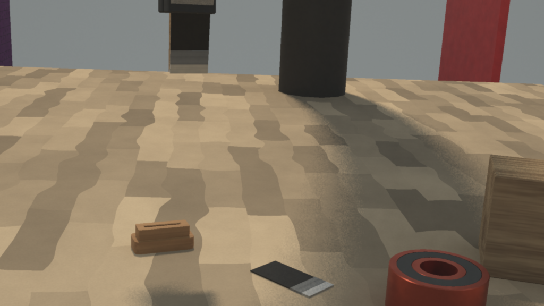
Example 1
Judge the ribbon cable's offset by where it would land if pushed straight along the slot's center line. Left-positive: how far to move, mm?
10.4 mm

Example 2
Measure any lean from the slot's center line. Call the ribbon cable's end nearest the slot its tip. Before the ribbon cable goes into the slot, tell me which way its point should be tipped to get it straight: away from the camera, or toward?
Toward

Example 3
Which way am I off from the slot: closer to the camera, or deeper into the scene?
Closer to the camera.

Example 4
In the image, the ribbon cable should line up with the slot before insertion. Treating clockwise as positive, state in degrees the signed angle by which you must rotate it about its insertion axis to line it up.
-8°

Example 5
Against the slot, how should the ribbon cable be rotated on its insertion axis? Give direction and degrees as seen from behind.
Anticlockwise 8°
